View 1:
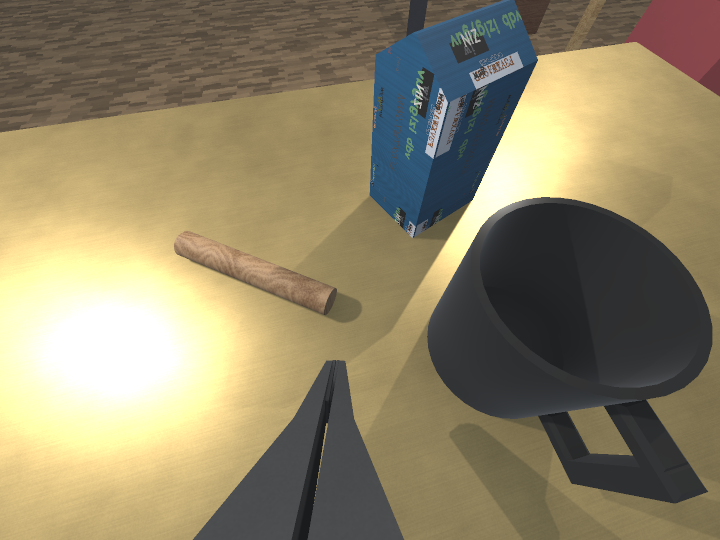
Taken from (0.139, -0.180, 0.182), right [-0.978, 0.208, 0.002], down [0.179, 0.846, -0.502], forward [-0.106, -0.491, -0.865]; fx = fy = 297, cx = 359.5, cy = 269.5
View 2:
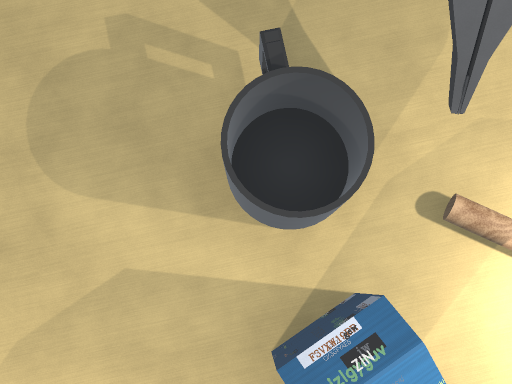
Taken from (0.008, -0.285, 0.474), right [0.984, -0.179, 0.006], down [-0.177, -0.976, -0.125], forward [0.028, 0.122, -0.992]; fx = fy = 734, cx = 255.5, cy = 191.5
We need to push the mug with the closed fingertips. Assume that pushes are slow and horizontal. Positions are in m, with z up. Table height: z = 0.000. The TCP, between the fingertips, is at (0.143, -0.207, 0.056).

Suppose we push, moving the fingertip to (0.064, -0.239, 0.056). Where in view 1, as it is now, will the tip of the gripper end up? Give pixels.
(484, 269)

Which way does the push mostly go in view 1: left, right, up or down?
right

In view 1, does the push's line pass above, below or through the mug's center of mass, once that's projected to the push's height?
Above it

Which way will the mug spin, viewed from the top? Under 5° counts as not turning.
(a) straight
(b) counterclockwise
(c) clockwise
c

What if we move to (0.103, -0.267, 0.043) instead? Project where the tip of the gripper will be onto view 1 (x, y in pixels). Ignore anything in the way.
(389, 251)

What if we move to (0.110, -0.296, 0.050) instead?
(367, 206)

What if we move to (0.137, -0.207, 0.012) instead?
(353, 384)

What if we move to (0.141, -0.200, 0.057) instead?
(344, 386)
